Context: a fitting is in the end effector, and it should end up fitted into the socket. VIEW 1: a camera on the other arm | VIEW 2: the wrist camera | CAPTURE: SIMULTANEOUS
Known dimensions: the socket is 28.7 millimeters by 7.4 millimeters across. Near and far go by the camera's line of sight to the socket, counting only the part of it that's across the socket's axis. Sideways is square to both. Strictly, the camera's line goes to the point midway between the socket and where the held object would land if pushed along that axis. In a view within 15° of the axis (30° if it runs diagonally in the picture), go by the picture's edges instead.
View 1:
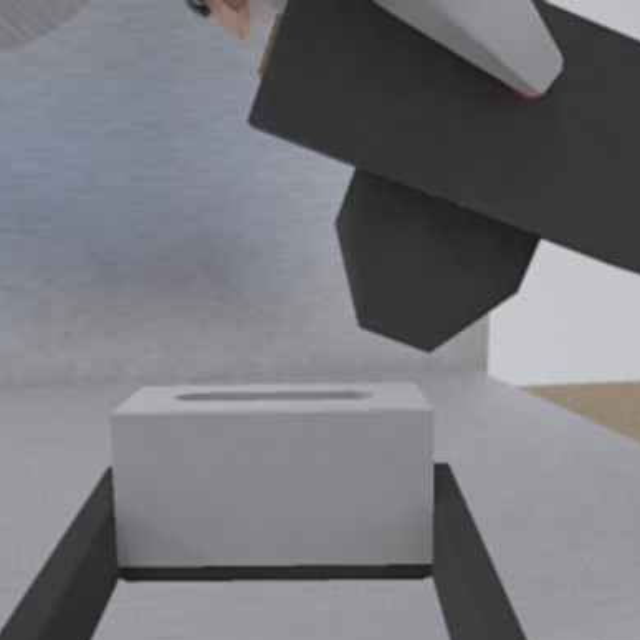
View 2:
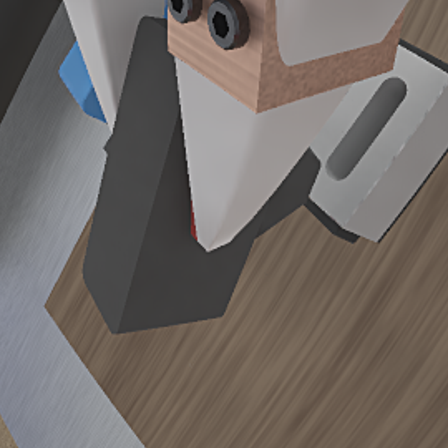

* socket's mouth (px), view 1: (275, 396)
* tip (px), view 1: (394, 339)
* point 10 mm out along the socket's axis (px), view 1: (273, 326)
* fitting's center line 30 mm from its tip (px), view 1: (477, 132)
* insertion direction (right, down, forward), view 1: [0.01, 0.98, 0.17]
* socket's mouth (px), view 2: (366, 128)
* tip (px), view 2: (310, 181)
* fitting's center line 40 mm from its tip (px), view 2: (152, 185)
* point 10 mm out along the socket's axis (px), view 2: (348, 113)
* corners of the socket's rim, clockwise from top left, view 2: (389, 72), (412, 86), (340, 185), (320, 168)
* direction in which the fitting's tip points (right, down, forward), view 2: [0.86, -0.01, 0.51]
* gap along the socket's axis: 8 mm
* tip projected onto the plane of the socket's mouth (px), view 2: (326, 189)
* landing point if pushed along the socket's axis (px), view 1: (393, 393)
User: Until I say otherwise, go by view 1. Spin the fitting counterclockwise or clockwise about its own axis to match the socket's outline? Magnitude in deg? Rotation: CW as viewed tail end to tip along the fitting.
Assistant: clockwise, 2 degrees
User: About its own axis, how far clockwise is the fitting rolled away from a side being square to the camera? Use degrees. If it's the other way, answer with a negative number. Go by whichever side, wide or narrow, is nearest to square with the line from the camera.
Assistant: -10
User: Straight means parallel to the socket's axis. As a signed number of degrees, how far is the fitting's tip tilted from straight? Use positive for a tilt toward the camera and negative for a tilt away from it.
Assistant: -4°
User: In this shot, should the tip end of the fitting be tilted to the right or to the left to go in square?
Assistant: It should be tilted to the right.
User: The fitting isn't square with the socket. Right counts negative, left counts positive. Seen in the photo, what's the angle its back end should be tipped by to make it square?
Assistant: 21°
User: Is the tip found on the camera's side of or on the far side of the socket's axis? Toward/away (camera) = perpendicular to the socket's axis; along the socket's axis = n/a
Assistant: far side
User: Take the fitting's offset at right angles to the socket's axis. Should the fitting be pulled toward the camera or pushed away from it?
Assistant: pulled
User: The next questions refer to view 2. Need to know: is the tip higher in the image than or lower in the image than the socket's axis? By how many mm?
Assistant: lower, 17 mm
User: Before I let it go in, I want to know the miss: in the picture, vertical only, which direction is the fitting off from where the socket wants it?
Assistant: Down
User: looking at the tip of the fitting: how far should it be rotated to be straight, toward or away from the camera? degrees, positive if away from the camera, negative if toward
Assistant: +6°
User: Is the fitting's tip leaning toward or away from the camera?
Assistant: It's leaning toward the camera.
